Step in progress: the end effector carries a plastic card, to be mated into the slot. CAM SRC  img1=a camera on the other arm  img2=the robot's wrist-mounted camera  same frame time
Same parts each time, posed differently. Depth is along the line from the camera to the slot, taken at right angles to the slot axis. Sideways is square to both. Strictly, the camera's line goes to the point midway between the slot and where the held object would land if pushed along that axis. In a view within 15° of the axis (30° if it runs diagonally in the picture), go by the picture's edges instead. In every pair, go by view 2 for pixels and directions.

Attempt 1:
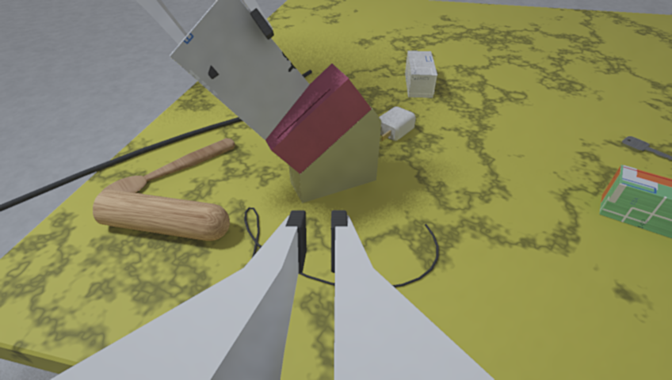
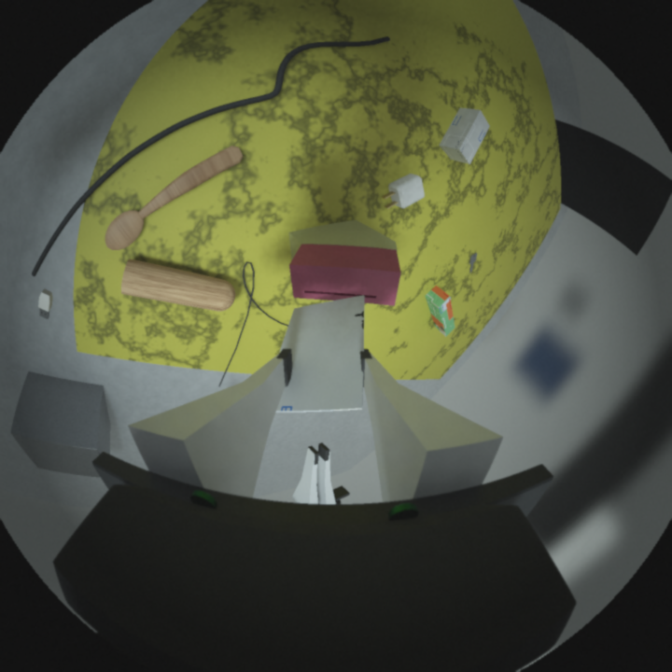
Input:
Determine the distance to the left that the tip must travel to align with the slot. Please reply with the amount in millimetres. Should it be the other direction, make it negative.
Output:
-7

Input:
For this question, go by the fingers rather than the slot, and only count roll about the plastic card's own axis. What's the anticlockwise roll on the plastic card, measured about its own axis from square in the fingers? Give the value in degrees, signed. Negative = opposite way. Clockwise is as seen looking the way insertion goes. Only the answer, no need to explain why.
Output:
+16.8
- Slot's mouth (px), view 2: (339, 294)
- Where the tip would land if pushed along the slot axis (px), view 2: (329, 293)
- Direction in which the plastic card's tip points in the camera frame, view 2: [0.09, -0.72, 0.69]

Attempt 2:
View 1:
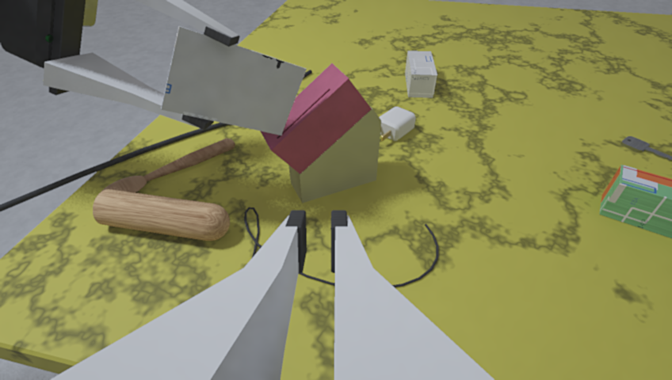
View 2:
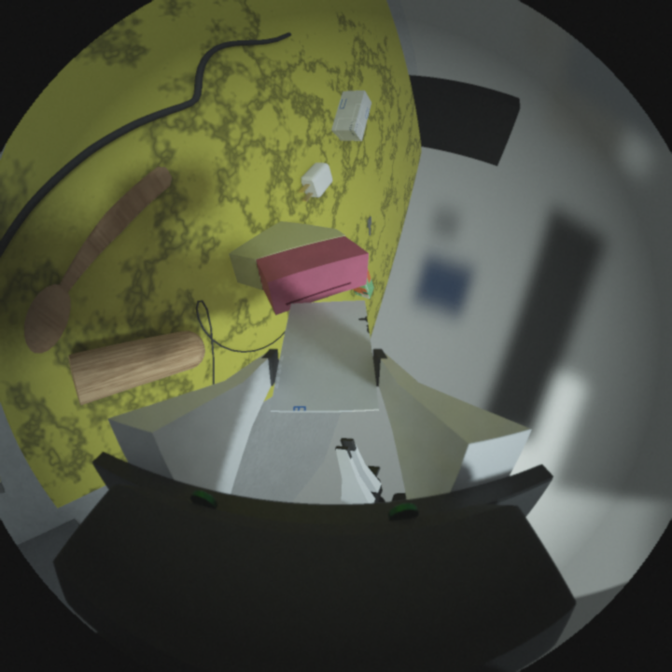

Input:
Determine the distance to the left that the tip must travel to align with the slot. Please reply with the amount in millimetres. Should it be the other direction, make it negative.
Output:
0

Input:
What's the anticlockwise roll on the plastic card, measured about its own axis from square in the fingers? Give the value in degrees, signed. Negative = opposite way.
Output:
+3.1
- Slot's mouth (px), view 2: (319, 293)
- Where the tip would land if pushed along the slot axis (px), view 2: (320, 292)
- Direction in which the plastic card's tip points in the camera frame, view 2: [0.00, -0.72, 0.70]

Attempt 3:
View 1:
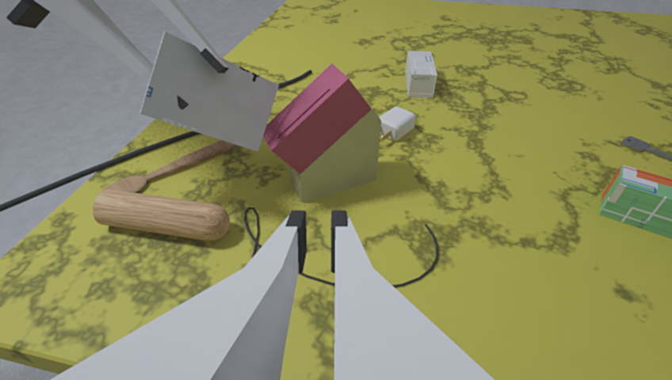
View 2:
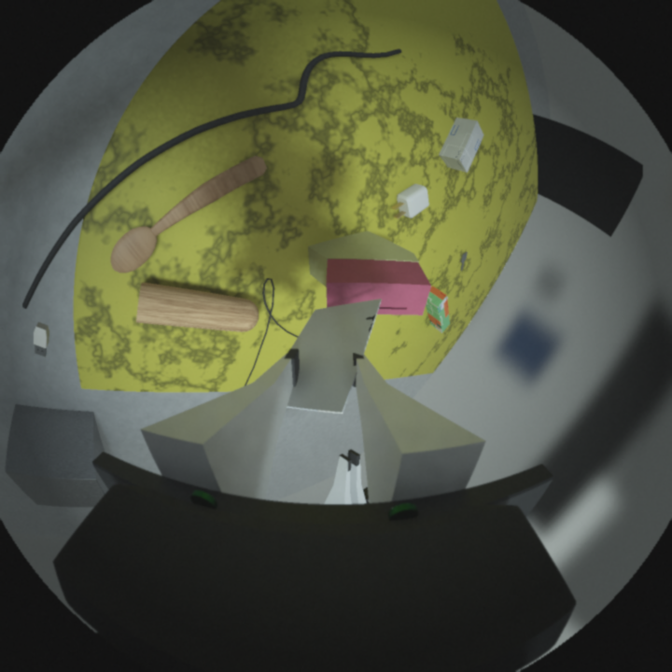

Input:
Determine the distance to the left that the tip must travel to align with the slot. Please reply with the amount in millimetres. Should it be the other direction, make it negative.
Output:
-20

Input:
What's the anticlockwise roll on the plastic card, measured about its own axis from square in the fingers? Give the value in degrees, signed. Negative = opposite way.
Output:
+24.9

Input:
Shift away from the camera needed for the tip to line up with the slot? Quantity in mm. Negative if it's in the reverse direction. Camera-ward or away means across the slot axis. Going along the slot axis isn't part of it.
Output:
+15
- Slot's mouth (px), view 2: (373, 308)
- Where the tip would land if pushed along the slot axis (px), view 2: (345, 295)
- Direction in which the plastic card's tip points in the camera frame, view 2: [0.32, -0.68, 0.66]

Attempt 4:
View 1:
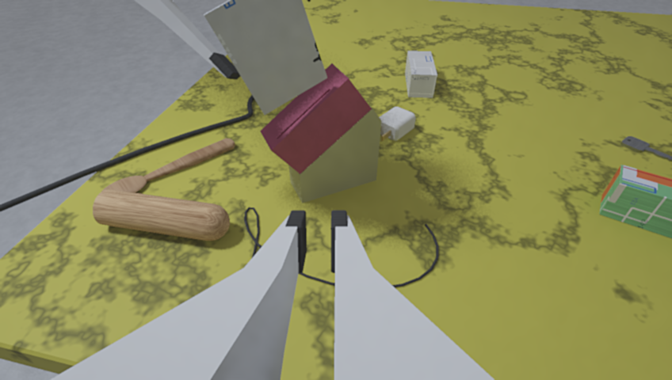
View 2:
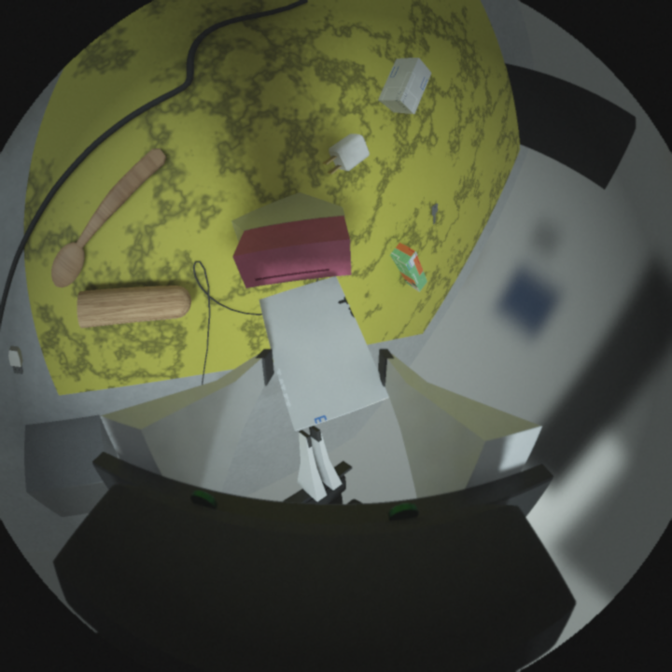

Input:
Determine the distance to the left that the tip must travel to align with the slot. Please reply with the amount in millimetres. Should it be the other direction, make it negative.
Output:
+5

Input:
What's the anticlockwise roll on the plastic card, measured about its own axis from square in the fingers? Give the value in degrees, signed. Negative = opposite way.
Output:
-0.3

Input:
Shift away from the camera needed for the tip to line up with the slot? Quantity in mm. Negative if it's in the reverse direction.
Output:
+2
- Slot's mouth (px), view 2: (291, 274)
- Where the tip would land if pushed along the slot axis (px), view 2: (298, 273)
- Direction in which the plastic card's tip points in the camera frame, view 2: [-0.34, -0.86, 0.38]

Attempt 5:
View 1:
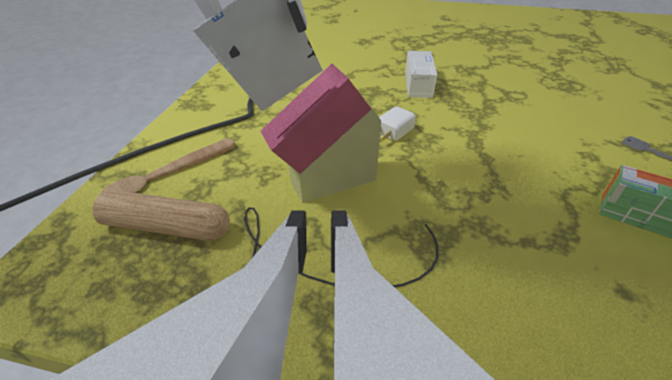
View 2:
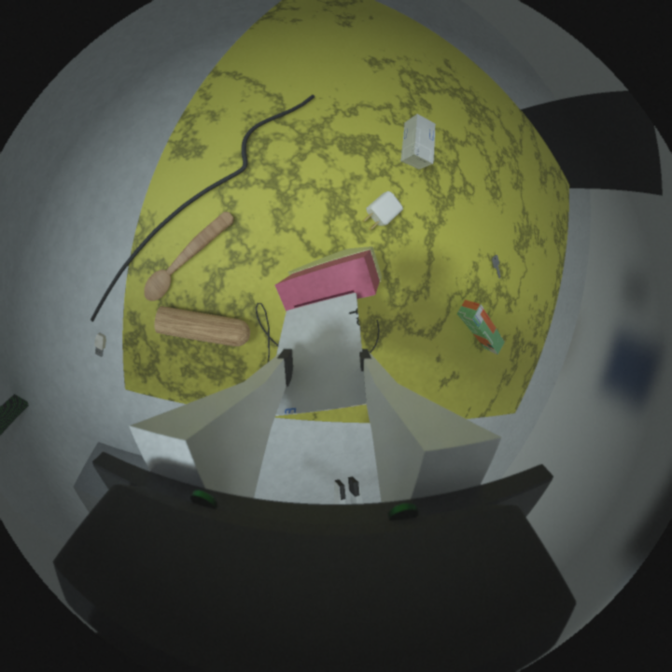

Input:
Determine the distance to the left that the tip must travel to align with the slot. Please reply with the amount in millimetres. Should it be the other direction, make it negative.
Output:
+4

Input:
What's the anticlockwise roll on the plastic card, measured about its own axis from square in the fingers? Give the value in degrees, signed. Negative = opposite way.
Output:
+17.6

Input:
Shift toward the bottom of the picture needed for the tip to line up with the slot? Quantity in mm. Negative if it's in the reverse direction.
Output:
+5
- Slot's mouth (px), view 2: (322, 299)
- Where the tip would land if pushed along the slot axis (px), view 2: (327, 293)
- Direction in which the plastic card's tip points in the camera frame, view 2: [0.00, -0.72, 0.70]

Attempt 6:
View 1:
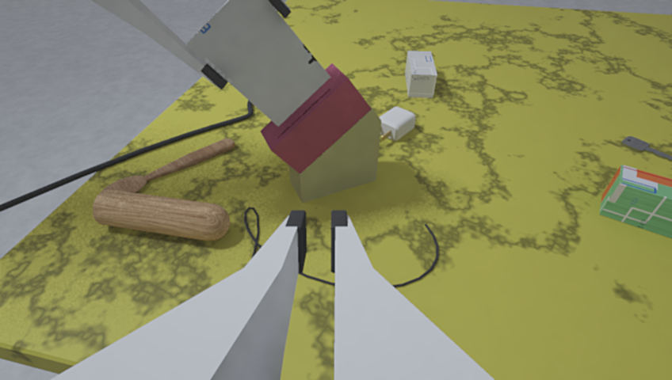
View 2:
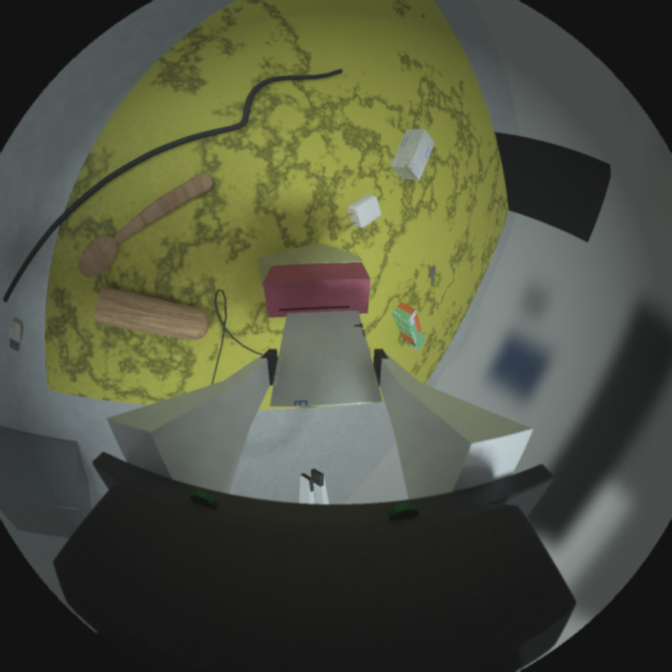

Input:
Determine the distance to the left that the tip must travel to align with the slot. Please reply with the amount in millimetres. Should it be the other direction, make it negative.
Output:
+7

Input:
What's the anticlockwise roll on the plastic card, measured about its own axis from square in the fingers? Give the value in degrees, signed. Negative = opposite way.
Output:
+0.3

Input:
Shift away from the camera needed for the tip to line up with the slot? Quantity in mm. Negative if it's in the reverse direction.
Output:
+1
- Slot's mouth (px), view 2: (313, 308)
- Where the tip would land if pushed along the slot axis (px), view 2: (322, 307)
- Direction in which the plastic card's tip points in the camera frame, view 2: [-0.06, -0.59, 0.81]
